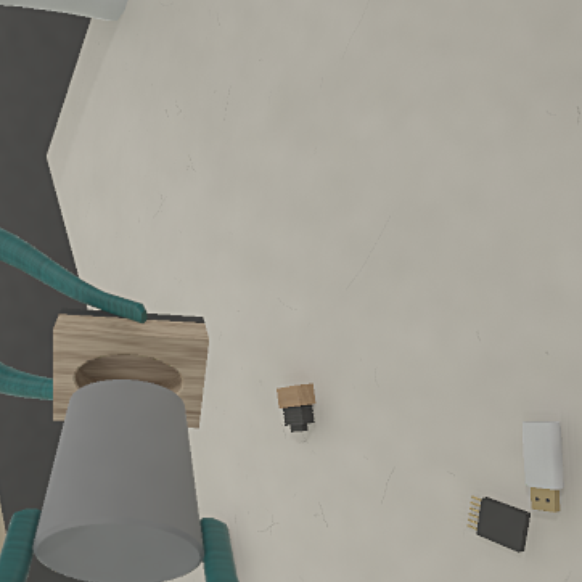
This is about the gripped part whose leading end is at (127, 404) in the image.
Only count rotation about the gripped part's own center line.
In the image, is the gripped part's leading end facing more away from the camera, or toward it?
away
